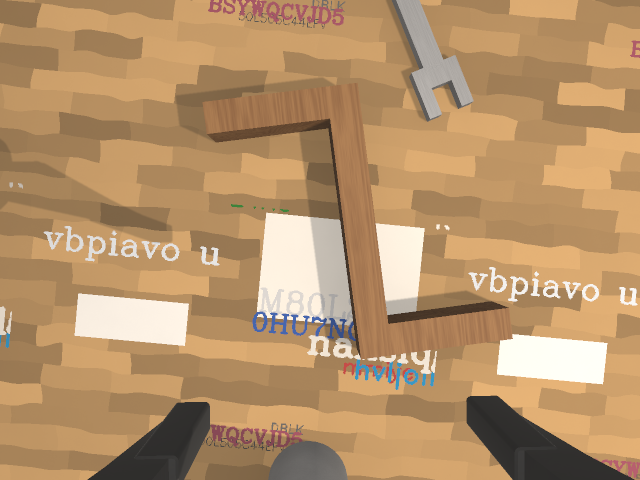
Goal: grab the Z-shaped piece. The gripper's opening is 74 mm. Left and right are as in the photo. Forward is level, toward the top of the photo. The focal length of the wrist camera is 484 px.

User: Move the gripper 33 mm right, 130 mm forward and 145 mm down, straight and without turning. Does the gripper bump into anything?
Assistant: Yes

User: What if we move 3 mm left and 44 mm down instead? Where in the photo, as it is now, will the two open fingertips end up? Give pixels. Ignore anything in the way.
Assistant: (225, 371) and (420, 367)

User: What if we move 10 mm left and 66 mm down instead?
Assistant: (217, 357) and (392, 353)

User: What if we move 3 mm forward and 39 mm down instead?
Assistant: (232, 368) and (432, 364)

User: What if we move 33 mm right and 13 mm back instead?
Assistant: (325, 461) and (577, 455)
